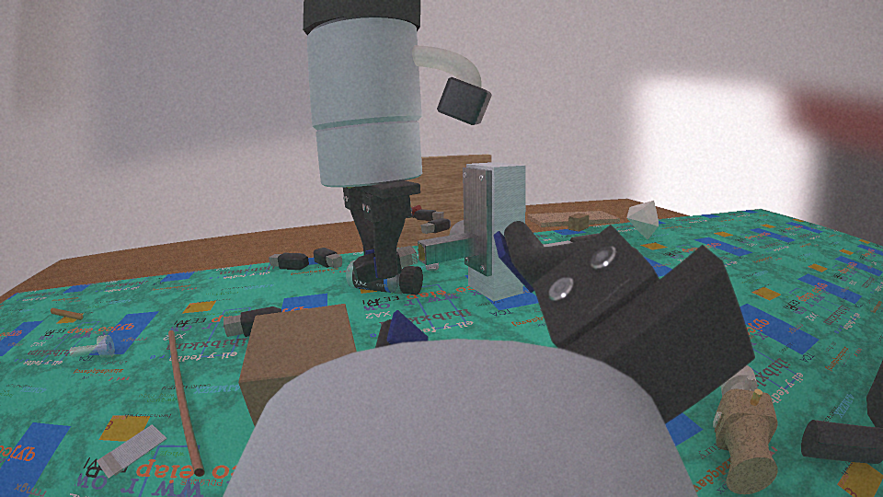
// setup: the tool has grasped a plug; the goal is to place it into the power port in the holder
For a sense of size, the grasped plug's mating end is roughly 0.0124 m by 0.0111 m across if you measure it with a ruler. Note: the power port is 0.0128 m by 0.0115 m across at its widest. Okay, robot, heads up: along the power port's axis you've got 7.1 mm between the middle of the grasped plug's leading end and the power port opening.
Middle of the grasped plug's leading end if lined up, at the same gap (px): (413, 254)
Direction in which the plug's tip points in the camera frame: [0.89, -0.25, 0.38]
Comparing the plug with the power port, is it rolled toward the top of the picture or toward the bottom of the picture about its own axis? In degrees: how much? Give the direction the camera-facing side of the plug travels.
Unclear from this view: probably between 11° up and 17° down. A closer look or another angle would help.
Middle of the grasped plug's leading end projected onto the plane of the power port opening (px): (423, 253)
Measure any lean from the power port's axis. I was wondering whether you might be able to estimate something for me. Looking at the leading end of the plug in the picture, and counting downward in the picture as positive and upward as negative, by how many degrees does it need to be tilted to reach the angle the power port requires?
+5°
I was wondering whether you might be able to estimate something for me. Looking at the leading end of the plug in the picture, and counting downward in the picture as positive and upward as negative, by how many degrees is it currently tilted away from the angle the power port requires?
-5°
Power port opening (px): (421, 252)
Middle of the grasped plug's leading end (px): (414, 255)
